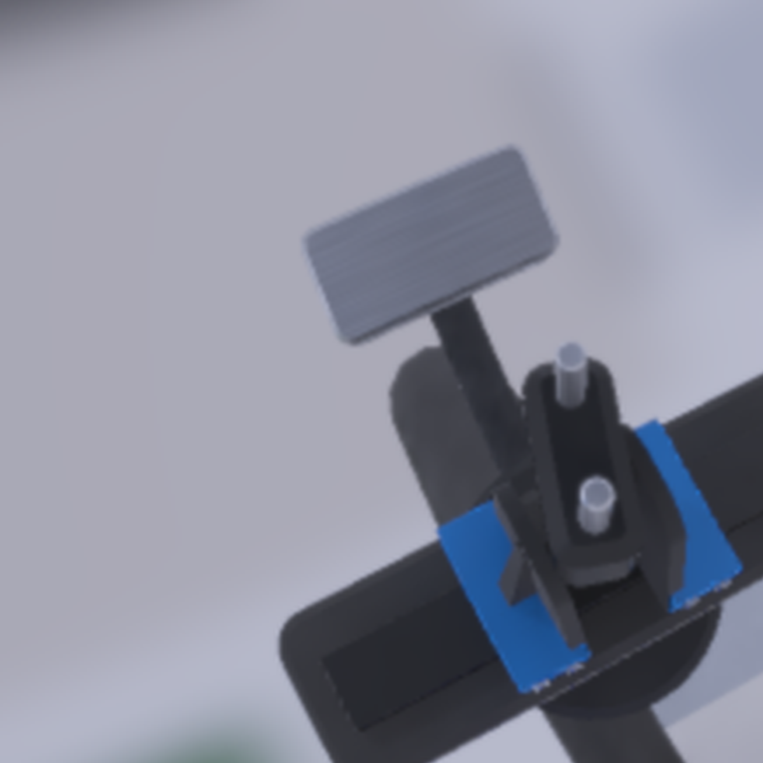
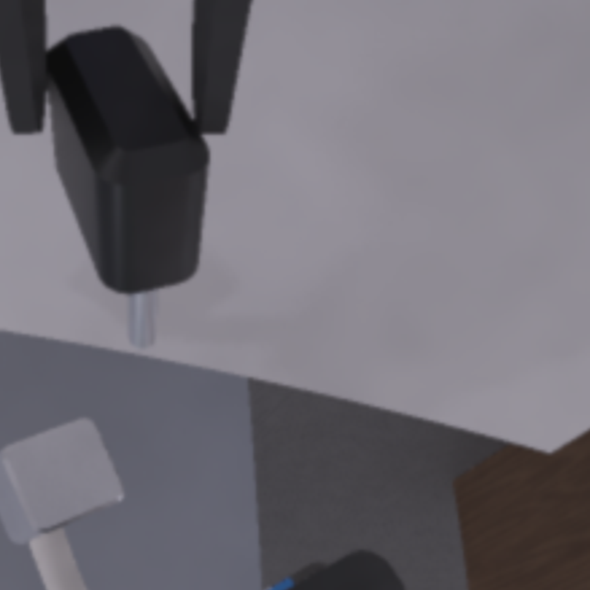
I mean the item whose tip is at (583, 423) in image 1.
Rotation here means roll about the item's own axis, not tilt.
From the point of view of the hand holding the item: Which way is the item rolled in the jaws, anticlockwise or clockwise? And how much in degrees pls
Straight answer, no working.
anticlockwise, 17°
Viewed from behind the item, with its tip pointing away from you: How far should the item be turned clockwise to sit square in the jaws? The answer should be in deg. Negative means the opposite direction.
+17
